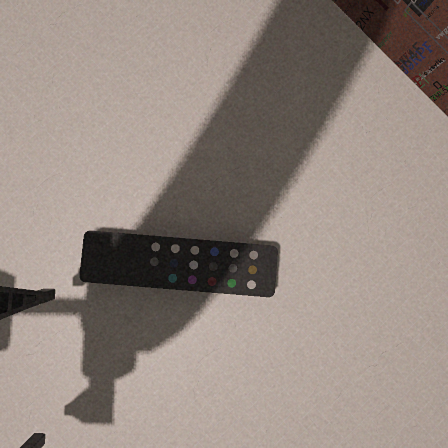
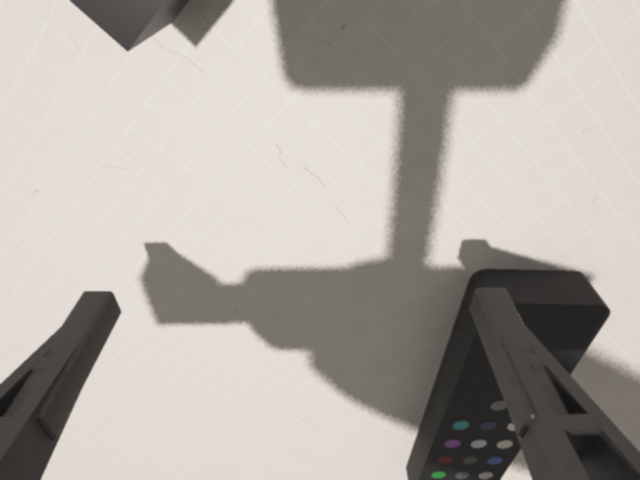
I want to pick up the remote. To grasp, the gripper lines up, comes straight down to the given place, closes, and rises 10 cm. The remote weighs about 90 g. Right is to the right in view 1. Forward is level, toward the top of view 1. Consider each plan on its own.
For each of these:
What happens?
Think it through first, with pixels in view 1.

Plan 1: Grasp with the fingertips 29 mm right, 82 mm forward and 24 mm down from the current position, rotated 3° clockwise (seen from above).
Open fingertips: [90, 313] and [104, 197]
Their height above the table: 6 mm
Way in: clear.
The fingers overlap it by 10 mm from their tips.
Width at the pads: 41 mm
Once gripped, the pads press on it head-on.
Weight: about 90 g
Center of mass: [180, 263], 70 mm horizontally from the middle of where it's gripped
The pads can hold that.
Answer: It's held firmly, and lifts cleanly.

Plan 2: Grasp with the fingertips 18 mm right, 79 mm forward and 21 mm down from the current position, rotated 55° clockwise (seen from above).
Open fingertips: [33, 291] and [133, 226]
Their height above the table: 9 mm
Way in: clear.
The fingers overlap it by 7 mm from their tips.
They only catch its edge, so the first finger pushes it aside.
Answer: A finger catches its edge, and pushes it aside.

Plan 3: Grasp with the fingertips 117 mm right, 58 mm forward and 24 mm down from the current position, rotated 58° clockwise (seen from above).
Open fingertips: [151, 311] and [252, 253]
Their height above the table: 6 mm
Way in: a finger hits the remote at [258, 245].
Answer: A finger hits the remote on the way in.

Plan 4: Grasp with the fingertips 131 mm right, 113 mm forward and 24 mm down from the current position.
Open fingertips: [217, 275] and [221, 161]
Their height above the table: 6 mm
Way in: a finger hits the remote at [221, 286].
Answer: A finger hits the remote on the way in.

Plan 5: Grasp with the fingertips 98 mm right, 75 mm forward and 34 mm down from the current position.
Open fingertips: [178, 318] and [183, 206]
Their height above the table: -4 mm
Way in: a finger hits the table at [188, 197].
Answer: A finger hits the table on the way in.
